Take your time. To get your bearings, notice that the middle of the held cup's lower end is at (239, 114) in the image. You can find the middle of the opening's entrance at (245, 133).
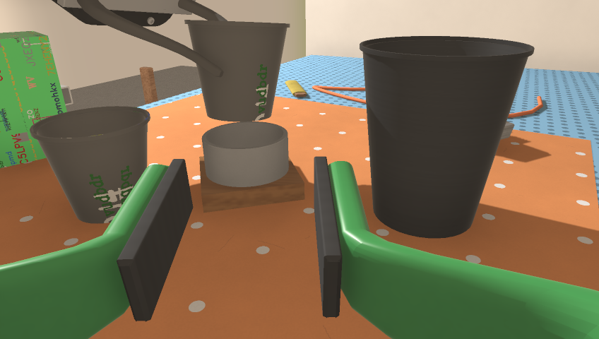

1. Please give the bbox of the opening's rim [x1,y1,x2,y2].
[206, 122, 283, 147]
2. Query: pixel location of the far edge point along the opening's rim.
(244, 122)
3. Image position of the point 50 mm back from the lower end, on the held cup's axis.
(238, 24)
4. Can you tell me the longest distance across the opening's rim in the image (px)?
77 px
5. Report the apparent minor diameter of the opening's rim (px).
25 px
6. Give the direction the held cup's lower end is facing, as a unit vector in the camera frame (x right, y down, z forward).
[-0.03, 0.95, 0.32]
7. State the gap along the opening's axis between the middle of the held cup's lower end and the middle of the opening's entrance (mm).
12 mm
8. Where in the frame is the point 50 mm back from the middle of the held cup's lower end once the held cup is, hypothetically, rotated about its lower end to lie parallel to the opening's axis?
(232, 25)
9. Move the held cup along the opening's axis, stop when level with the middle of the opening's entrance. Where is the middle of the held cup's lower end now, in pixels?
(241, 134)
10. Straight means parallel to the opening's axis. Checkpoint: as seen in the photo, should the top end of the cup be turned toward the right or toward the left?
left
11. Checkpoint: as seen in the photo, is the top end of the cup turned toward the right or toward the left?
right
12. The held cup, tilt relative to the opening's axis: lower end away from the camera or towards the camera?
towards
